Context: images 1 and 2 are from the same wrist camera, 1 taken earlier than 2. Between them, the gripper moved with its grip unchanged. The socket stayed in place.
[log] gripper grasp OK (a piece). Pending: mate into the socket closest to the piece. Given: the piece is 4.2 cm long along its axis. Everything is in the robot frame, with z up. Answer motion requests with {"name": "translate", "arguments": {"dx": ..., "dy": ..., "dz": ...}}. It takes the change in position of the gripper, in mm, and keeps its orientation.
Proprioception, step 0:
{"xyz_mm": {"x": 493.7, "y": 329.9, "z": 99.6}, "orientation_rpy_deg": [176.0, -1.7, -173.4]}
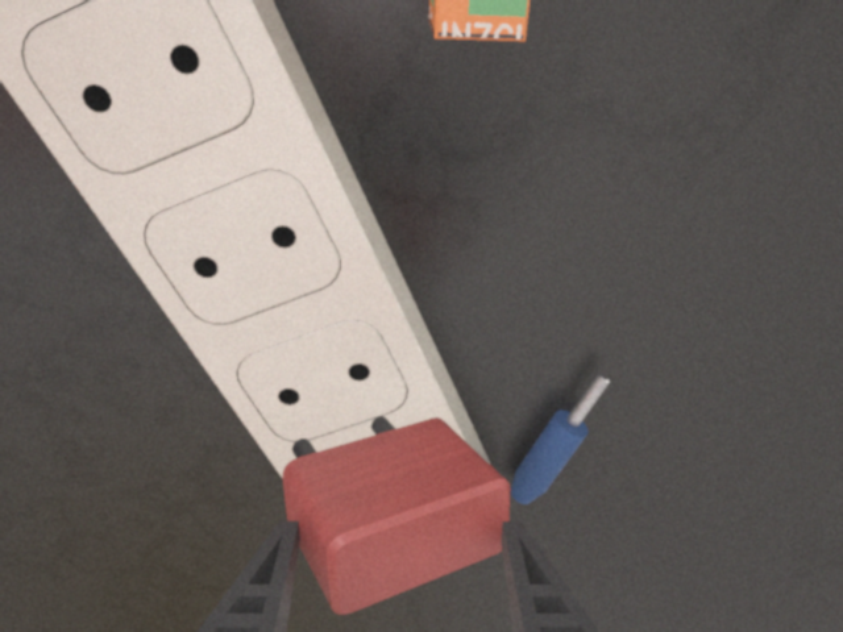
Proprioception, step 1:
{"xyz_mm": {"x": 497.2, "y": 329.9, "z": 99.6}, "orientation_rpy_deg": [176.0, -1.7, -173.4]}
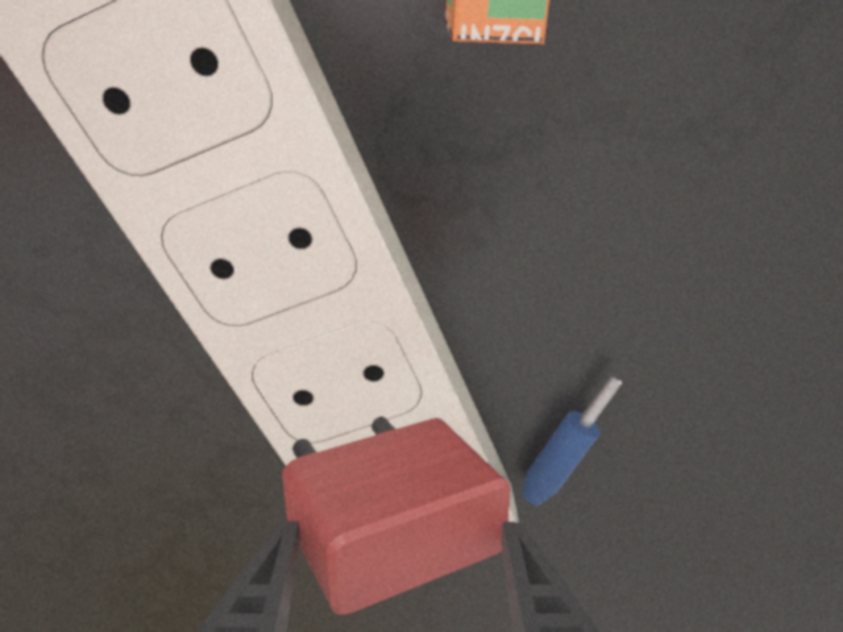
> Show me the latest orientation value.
[176.0, -1.7, -173.4]

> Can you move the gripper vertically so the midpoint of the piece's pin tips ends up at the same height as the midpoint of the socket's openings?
{"name": "translate", "arguments": {"dx": 0.0, "dy": 0.0, "dz": -15.7}}

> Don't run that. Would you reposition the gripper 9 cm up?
{"name": "translate", "arguments": {"dx": 0.0, "dy": 0.0, "dz": 90.0}}
